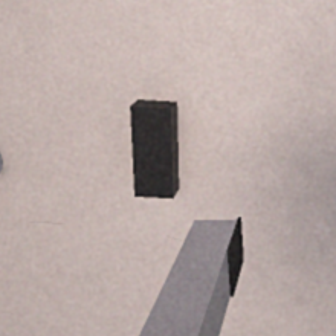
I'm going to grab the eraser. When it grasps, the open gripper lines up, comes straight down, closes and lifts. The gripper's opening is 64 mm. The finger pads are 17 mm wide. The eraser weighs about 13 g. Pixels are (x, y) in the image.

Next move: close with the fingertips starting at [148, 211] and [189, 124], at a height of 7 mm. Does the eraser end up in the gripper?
No.
